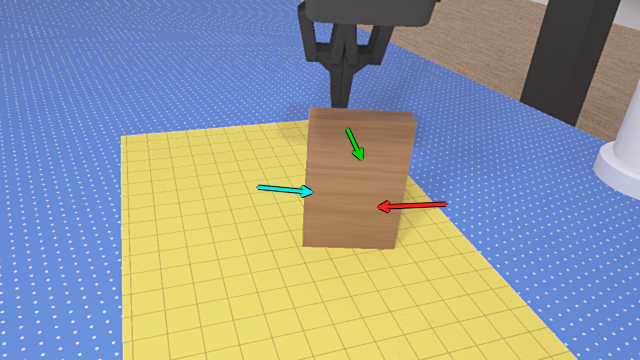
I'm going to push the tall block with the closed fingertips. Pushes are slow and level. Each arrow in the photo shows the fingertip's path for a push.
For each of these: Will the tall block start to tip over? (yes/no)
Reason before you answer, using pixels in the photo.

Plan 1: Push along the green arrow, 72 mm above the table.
Center of mass: (354, 182)
Path: (347, 129) to (361, 158)
The push is 72 mm up, and the edge of the base is 9 mm past the center of mass.
Tipping takes table friction over about 0.1, and most tables have more.
Answer: yes
